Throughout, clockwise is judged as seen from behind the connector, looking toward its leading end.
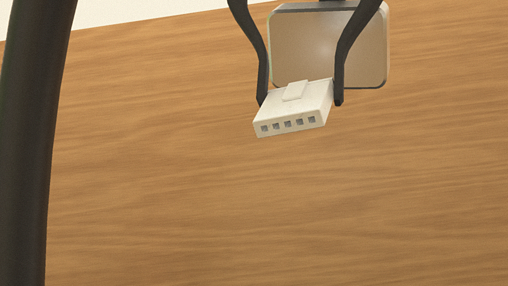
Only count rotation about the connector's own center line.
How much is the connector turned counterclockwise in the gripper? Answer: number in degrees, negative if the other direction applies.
-10
